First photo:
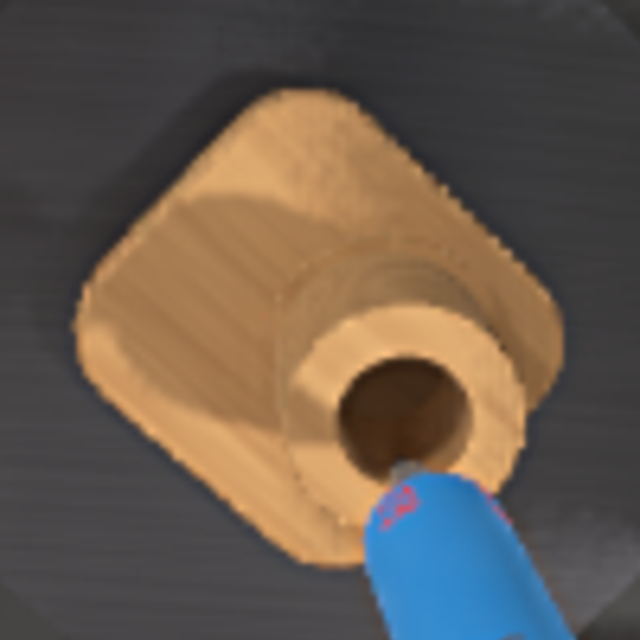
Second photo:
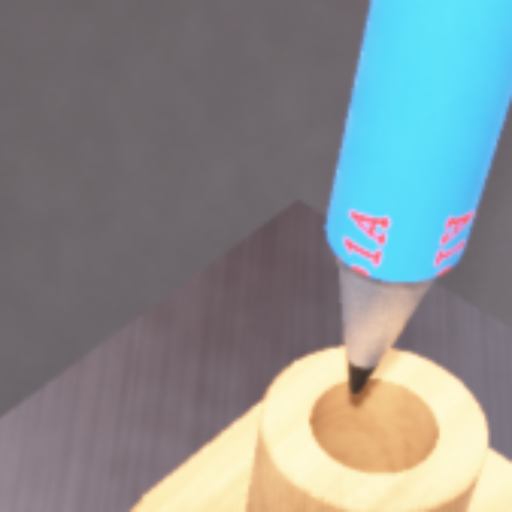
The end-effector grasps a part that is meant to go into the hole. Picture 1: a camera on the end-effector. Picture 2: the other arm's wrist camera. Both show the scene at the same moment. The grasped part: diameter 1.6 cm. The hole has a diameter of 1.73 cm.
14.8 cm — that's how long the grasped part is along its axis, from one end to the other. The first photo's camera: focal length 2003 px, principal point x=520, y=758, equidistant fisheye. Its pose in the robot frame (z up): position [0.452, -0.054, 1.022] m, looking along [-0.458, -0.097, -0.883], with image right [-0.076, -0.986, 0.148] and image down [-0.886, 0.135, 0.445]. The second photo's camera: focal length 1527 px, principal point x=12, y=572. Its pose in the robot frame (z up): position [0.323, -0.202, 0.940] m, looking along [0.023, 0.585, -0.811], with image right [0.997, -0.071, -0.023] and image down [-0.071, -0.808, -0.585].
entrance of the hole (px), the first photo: x=404, y=422
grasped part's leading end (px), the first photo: x=401, y=463
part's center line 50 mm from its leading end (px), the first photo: x=469, y=616
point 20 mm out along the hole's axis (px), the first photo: x=420, y=472
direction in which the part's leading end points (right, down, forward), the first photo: [-0.19, -0.44, 0.88]
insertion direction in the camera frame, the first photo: [-0.15, -0.44, 0.88]
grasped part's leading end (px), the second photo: x=355, y=389
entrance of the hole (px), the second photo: x=374, y=425
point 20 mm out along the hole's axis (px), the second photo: x=401, y=318
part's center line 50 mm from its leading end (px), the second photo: x=434, y=78
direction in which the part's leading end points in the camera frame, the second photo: [0.02, 0.55, 0.83]
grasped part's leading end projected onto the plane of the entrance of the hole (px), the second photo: x=348, y=419
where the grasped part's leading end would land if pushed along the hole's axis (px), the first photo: x=396, y=448
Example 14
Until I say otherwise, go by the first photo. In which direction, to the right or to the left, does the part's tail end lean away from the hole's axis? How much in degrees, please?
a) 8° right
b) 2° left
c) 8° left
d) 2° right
d
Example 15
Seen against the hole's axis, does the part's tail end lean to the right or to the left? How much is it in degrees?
right, 2°
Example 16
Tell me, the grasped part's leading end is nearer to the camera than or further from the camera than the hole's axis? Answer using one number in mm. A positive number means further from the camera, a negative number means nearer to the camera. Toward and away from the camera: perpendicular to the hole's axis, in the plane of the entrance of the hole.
3
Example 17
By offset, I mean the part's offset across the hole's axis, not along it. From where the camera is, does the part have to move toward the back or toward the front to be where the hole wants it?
front
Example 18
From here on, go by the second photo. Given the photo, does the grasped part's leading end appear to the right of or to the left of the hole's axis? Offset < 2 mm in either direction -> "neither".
left
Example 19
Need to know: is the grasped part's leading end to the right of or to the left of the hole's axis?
left
